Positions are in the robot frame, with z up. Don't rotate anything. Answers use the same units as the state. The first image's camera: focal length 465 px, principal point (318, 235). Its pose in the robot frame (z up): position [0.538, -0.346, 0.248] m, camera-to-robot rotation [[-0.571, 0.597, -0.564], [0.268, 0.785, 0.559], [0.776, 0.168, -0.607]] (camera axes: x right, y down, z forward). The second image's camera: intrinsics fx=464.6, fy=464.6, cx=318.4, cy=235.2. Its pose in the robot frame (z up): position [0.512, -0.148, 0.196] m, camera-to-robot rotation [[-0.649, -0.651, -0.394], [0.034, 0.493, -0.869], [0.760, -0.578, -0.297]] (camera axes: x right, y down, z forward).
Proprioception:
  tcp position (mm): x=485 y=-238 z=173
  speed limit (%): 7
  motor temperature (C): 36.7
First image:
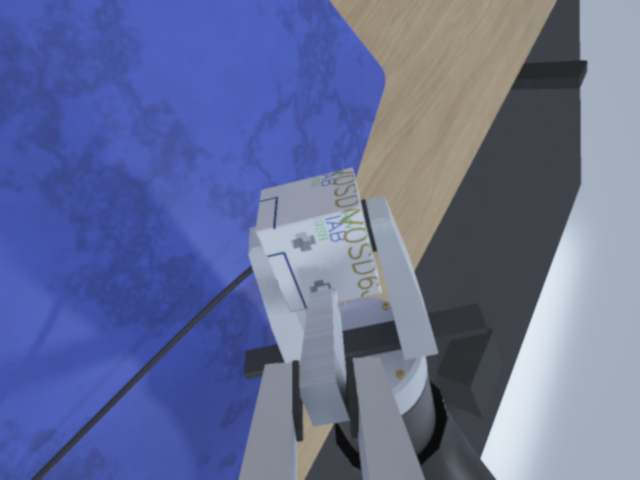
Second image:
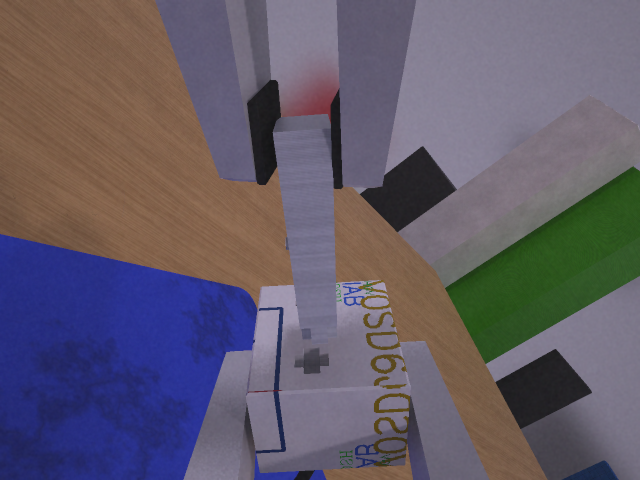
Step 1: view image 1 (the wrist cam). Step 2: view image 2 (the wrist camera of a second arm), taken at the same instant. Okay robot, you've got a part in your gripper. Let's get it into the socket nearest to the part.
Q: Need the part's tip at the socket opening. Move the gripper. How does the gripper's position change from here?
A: x=-4 y=2 z=-6
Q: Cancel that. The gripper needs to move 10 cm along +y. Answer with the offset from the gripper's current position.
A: x=0 y=100 z=0
